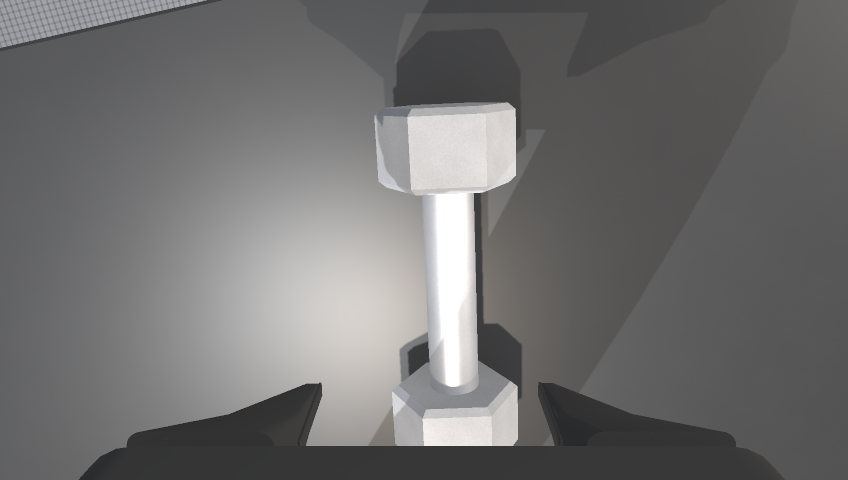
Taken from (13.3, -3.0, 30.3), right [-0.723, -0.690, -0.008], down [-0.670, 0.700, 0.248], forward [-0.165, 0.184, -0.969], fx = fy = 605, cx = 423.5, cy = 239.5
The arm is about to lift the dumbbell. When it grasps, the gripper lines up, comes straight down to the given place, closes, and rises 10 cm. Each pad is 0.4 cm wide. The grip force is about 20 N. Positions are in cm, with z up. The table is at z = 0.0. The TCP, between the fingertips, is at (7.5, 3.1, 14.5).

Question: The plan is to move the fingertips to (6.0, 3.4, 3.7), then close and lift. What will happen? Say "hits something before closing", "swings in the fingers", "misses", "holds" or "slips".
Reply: slips

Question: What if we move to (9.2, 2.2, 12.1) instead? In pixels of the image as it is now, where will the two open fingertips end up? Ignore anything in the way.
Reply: (312, 301) and (507, 301)

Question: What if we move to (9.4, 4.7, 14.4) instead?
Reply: (234, 380) and (450, 379)
